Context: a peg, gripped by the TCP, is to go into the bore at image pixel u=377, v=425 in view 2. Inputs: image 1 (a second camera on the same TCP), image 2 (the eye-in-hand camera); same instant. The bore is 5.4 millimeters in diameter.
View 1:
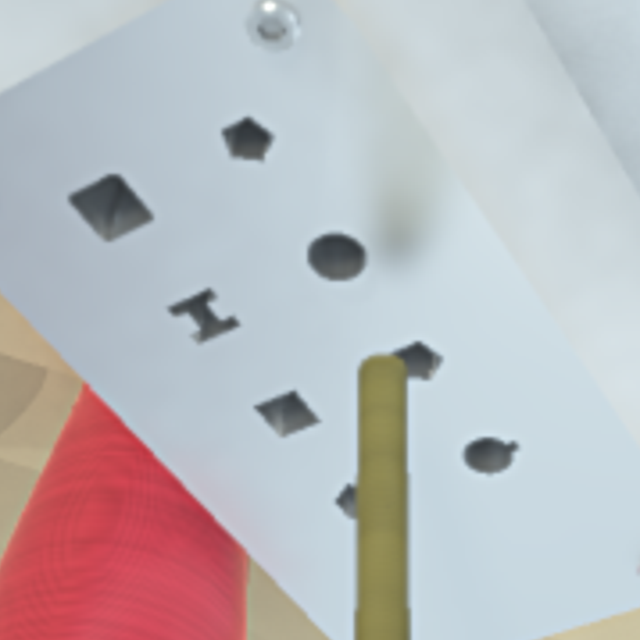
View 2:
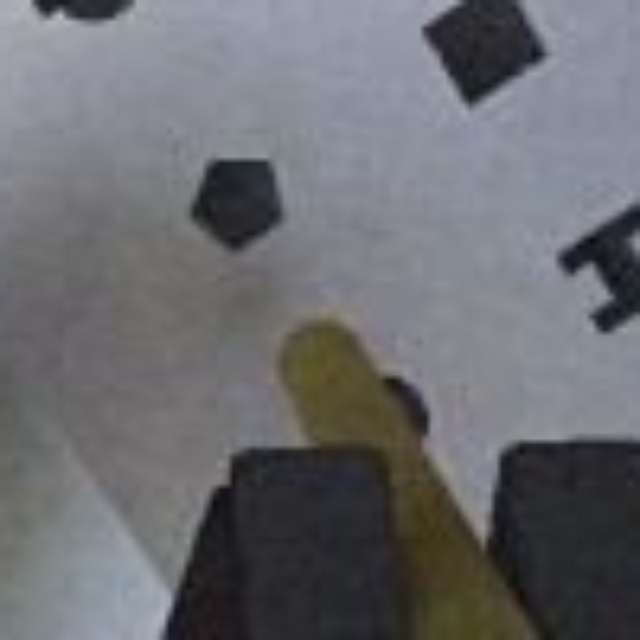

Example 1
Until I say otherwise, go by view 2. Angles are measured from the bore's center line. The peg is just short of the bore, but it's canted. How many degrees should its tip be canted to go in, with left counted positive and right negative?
+4°

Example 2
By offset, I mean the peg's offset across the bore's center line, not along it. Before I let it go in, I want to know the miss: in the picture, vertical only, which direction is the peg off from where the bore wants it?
Up

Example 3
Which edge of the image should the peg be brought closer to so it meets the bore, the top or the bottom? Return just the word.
bottom

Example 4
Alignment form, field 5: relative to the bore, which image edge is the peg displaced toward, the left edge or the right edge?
Left edge

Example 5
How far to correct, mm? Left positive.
-4.9 mm

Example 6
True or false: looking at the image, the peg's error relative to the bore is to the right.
False
